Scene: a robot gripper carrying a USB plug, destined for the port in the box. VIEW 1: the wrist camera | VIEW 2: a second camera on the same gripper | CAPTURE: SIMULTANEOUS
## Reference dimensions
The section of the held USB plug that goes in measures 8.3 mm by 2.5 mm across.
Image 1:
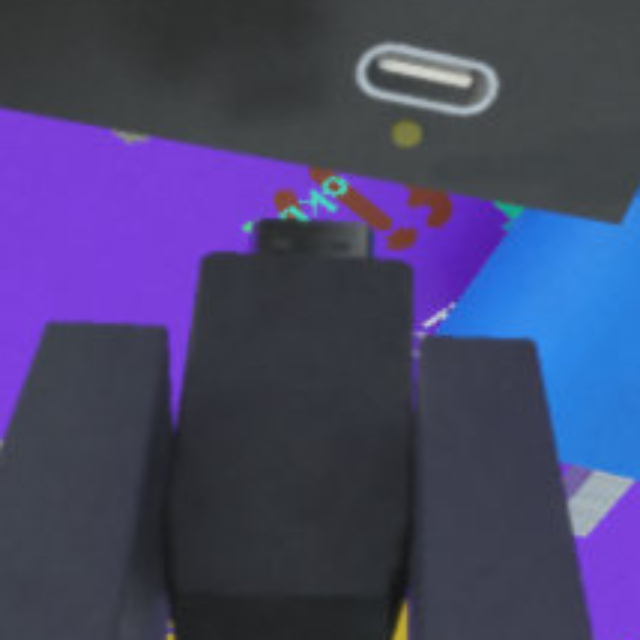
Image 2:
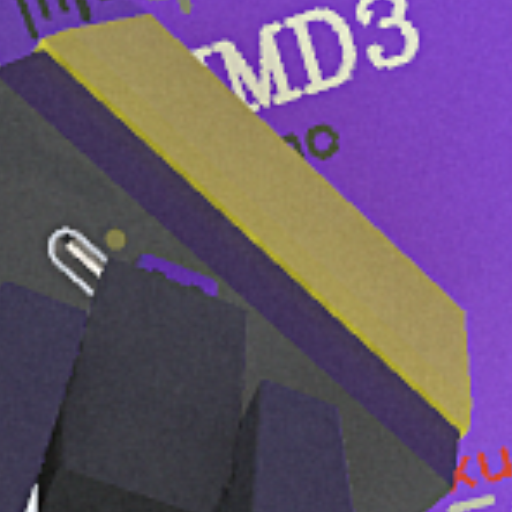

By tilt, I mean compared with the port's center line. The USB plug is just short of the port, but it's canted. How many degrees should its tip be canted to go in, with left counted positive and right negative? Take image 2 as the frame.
-8.8°

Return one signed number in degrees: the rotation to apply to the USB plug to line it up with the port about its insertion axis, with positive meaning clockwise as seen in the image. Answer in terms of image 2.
17.2

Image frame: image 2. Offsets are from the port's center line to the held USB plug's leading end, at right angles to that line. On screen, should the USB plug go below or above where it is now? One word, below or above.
below

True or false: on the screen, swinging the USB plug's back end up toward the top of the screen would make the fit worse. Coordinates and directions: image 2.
False

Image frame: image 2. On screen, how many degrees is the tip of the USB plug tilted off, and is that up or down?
8.3°, up

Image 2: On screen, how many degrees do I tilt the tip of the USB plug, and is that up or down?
8.3°, down

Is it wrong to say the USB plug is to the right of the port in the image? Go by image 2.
No

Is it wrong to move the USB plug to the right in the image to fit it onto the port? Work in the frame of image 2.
Yes

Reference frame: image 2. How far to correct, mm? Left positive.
10.9 mm
